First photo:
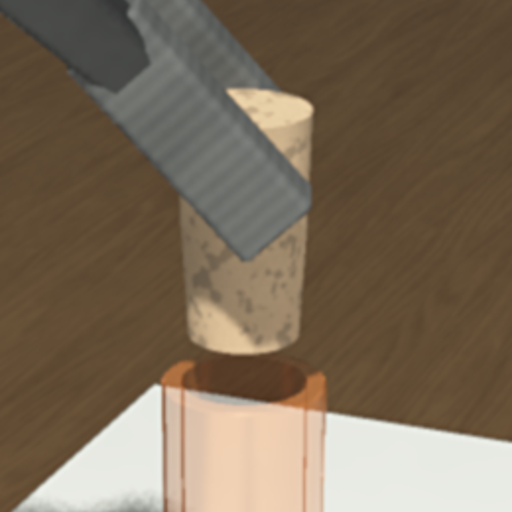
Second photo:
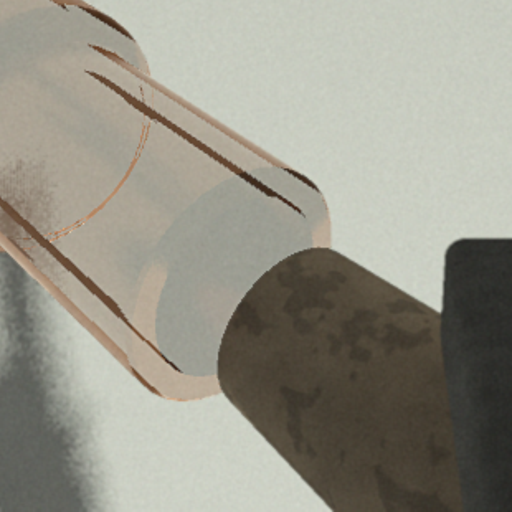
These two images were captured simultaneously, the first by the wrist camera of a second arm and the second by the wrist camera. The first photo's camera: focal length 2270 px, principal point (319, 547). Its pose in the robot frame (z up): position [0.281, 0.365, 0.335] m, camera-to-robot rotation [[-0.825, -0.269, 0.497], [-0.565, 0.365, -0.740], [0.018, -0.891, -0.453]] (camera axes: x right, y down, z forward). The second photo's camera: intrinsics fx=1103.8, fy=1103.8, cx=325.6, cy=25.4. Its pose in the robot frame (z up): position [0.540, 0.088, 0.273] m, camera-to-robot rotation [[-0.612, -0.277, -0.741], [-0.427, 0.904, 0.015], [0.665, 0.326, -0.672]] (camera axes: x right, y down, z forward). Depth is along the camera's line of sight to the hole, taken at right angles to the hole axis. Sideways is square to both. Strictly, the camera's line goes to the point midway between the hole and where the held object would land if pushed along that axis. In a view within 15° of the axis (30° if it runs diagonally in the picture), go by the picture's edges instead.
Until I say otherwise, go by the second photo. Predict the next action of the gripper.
It's lined up and straight, so slide it straight in.
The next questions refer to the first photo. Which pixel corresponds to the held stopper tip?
(243, 332)
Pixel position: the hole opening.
(244, 380)
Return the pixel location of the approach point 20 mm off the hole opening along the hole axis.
(244, 250)
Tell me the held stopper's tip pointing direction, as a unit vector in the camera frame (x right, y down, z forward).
[-0.02, 0.89, 0.46]
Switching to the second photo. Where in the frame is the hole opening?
(238, 287)
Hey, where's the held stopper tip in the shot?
(289, 328)
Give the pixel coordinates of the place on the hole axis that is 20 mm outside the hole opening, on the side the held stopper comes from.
(388, 406)
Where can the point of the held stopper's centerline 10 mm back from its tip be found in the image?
(366, 390)
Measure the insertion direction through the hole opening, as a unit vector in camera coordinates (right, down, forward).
[-0.67, -0.33, 0.67]
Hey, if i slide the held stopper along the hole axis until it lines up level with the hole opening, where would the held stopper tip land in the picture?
(237, 287)
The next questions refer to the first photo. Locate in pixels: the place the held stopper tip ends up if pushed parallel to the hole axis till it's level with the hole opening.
(243, 380)
